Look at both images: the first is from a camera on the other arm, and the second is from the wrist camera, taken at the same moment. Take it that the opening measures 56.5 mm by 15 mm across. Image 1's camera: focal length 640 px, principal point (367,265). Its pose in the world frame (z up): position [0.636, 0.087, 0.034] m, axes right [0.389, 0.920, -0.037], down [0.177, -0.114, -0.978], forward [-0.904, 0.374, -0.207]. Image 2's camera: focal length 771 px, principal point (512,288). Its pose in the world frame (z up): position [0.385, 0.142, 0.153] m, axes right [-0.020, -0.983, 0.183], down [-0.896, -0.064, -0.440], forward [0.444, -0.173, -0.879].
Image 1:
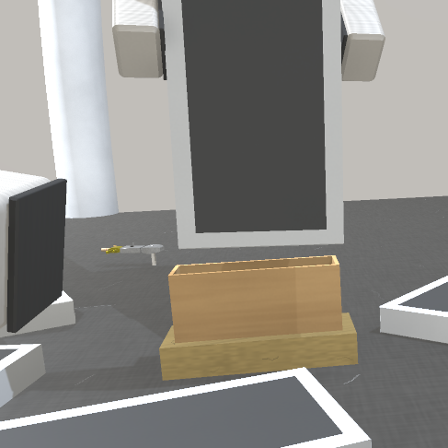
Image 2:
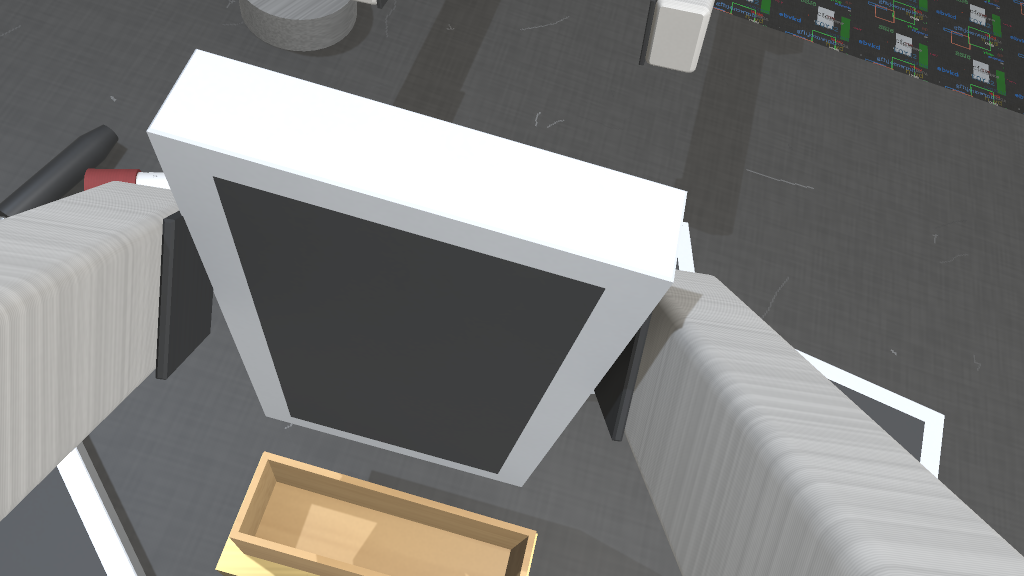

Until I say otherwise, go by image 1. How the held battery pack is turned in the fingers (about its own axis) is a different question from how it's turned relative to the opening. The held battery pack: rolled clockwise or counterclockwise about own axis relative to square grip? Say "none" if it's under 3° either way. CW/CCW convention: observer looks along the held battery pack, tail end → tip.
clockwise
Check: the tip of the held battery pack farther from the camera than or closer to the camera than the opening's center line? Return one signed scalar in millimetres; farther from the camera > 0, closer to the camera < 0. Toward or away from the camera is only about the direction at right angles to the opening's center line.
-19.3
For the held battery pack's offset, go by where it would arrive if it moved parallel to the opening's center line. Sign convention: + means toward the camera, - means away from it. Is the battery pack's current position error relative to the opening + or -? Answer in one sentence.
The error is +.
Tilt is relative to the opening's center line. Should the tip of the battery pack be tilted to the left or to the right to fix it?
The tip should be tilted to the right.
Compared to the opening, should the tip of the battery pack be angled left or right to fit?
Right.
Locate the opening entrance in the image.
(256,264)
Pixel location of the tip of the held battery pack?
(262,243)
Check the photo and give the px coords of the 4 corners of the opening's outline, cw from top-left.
(179,265), (331,256), (335,264), (172,274)
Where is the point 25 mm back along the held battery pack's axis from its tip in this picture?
(259,167)
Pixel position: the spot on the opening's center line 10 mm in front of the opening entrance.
(254,237)
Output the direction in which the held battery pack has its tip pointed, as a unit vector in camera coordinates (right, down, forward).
[0.01, 0.98, 0.20]
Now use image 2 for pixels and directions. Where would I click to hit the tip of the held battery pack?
(402,425)
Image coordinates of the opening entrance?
(388,533)
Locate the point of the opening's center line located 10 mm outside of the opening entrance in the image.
(390,525)
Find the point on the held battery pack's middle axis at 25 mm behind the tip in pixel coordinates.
(406,384)
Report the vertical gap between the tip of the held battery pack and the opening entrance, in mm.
10.8
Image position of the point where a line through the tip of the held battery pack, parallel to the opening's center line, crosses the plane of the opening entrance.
(399,440)
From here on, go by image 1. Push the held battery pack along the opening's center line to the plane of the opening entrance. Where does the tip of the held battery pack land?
(265,275)
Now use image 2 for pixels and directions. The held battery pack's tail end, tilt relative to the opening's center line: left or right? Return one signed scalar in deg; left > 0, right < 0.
1.7
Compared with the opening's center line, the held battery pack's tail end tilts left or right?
left
